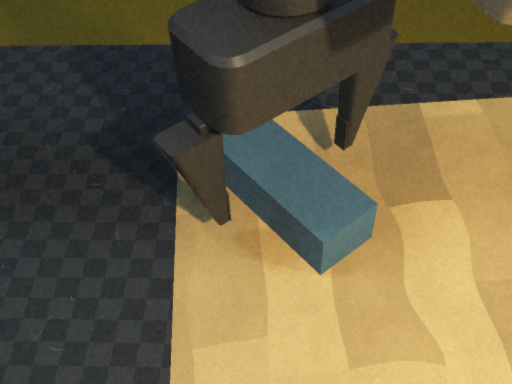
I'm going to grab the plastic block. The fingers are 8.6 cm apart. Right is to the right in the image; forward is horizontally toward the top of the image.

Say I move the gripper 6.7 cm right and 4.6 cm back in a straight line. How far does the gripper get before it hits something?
All the way
